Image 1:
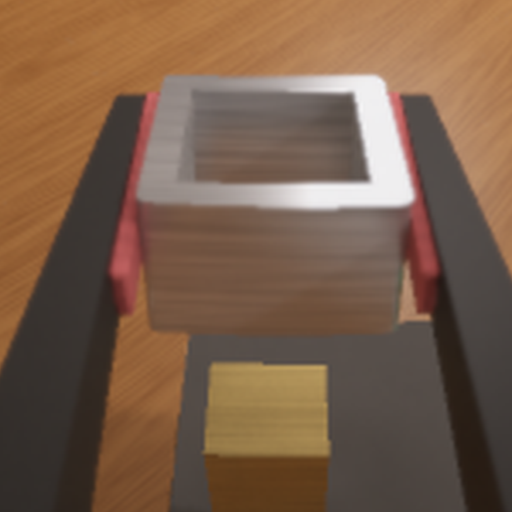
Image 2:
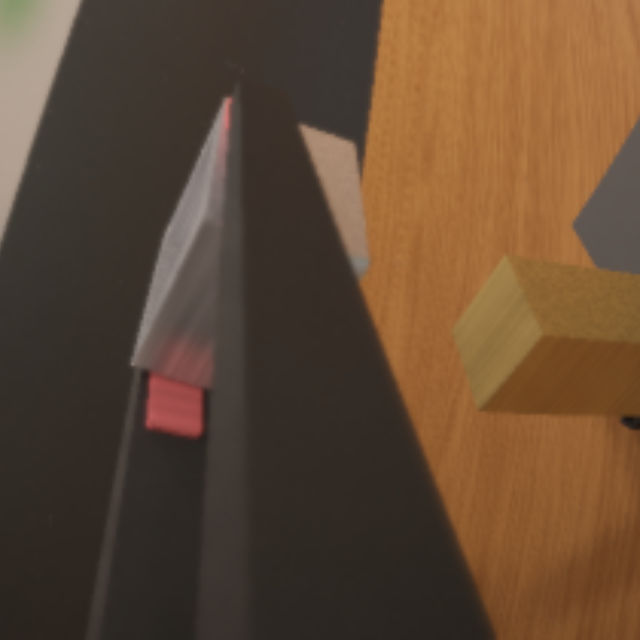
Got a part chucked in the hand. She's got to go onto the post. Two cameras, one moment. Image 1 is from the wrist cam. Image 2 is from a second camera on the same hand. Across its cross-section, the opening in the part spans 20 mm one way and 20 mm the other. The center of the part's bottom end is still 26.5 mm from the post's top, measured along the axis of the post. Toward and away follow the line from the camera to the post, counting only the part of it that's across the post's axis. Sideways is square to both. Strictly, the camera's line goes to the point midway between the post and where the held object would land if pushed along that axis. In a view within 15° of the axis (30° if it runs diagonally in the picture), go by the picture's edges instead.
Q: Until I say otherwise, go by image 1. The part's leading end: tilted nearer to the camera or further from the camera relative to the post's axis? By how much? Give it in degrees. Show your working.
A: Leading end at (272, 260)
10 mm back along its center line: (273, 196)
If it were straight, that would be at (271, 202)
The difference has a component of 6.0 px further from the camera
At about 5.66 px/mm, that's 6.0 / 5.66 = 1.1 mm
Its tail end leans asin(1.1 / 10) = 6° that way, so its leading end points nearer to the camera
Answer: Nearer, 6°
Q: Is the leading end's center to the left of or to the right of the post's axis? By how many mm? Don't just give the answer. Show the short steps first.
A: Leading end at (272, 260), post at (267, 408)
Gap along the axis ≈ 26.5 mm
Pushed straight on, it lands at (274, 381)
Its miss has a component of 8.1 px to the right
Scale that way ≈ 7.27 px/mm
Offset = 8.1 / 7.27 = 1.1 mm
Answer: Right, 1.1 mm
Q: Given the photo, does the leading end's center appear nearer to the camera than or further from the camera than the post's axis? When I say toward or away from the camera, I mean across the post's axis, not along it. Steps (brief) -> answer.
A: Image 1: leading end at (272, 260), post at (267, 408)
Image 2: leading end at (317, 273), post at (493, 332)
Let g be the gap along the axis, d the offset away from image 1's camera, and s the offset to the right in image 1
s ≈ 1.1 mm
In image 1 it looks 18.7 mm out along the axis: 0.55 g + 0.83 d - 0.01 s = 18.7
In image 2 it looks 23.7 mm out along the axis: 0.83 g + 0.42 d - 0.36 s = 23.7
Solving: g = 26.5 mm, d = 5.0 mm
Answer: Further
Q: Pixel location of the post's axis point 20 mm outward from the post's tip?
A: (264, 322)
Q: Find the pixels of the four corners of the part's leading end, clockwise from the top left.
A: (170, 194), (373, 195), (399, 334), (147, 333)
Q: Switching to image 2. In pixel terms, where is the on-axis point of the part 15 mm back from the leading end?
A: (209, 238)
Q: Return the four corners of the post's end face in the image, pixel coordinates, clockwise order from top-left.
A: (505, 254), (542, 334), (478, 411), (451, 329)
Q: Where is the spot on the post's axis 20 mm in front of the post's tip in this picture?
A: (364, 313)
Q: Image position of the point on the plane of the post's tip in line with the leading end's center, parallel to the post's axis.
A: (486, 303)
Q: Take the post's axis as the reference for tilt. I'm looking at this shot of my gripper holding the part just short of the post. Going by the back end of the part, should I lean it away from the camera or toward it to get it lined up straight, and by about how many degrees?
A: Toward the camera, 4°
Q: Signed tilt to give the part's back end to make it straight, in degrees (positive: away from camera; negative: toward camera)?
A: -4°
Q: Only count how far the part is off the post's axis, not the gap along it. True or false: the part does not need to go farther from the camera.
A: True
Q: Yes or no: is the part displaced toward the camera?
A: No
